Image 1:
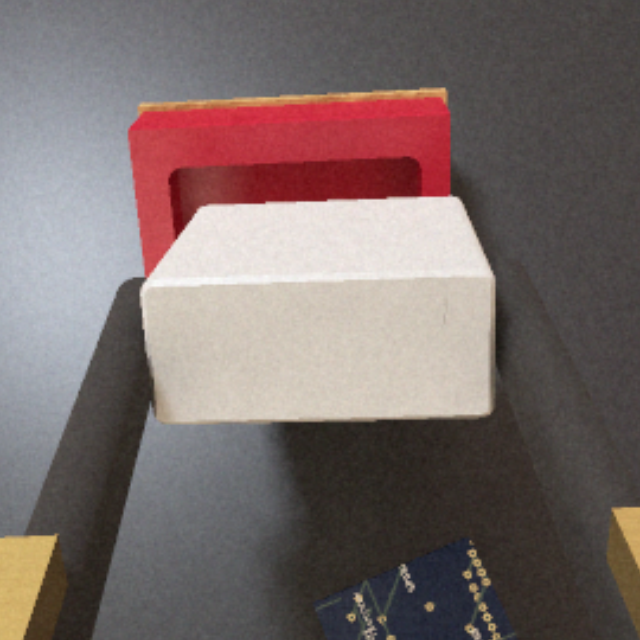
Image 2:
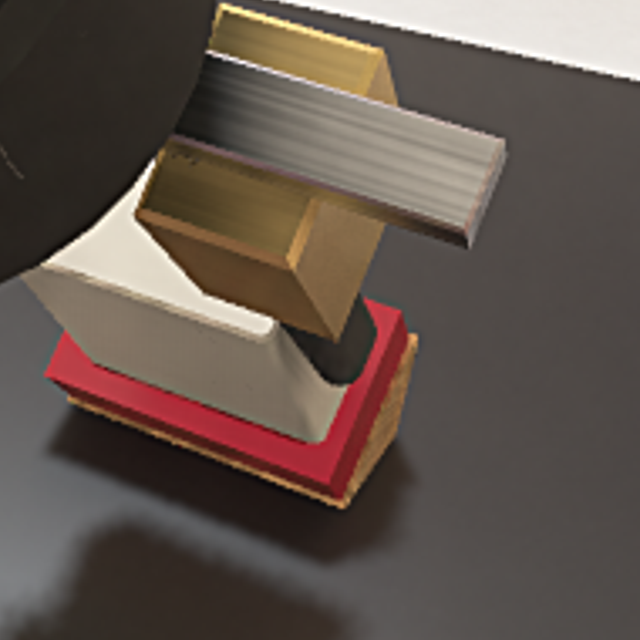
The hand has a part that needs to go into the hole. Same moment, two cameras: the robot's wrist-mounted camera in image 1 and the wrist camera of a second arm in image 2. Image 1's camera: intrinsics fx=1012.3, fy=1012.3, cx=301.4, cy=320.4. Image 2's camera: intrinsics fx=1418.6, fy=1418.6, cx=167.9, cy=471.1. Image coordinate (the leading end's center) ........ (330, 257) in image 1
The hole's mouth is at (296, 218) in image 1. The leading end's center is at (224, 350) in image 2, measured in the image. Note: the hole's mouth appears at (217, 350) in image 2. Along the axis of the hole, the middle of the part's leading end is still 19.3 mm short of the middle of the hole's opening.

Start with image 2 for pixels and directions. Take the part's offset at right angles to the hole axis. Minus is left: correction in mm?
-5.7 mm

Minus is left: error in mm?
5.7 mm

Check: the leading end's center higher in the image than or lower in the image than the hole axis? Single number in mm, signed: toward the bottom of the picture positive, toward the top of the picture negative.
6.1

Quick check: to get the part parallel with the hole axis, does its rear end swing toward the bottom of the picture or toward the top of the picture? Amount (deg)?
down, 5 deg

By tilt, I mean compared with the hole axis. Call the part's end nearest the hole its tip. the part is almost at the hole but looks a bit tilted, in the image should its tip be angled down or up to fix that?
its tip should be angled up.
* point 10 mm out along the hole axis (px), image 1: (295, 232)
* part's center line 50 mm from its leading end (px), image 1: (320, 333)
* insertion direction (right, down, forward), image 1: [0.03, -0.39, 0.92]
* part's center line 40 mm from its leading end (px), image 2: (179, 273)
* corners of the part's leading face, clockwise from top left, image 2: (136, 264), (364, 342), (319, 442), (91, 358)
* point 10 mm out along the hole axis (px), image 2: (208, 337)
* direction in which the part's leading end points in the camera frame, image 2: [0.25, 0.28, 0.93]
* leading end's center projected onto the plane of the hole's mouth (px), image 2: (242, 374)
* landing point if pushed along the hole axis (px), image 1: (330, 230)

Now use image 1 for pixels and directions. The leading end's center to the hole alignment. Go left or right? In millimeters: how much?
left, 8.0 mm

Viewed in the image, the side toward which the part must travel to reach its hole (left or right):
Left
